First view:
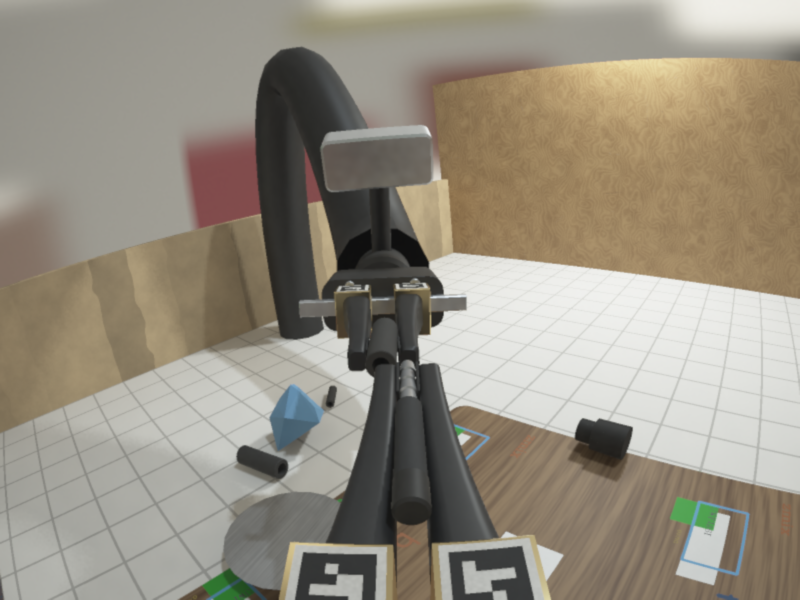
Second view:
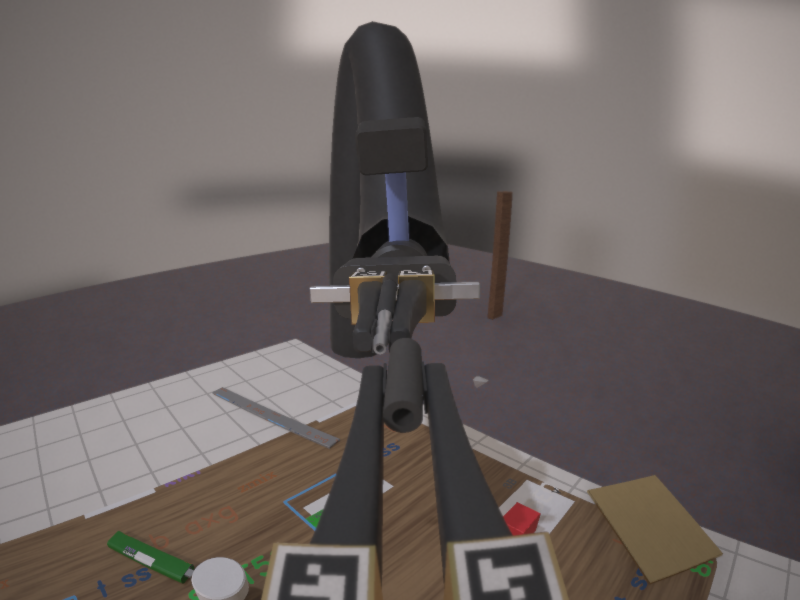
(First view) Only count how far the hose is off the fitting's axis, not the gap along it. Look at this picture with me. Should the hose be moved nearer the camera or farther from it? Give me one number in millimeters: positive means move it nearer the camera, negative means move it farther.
+1 mm
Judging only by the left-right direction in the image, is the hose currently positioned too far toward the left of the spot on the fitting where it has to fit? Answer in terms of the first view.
Yes
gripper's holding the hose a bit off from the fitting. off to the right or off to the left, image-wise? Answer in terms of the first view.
to the left
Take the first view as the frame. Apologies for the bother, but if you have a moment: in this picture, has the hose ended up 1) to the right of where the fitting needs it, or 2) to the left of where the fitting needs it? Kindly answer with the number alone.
2
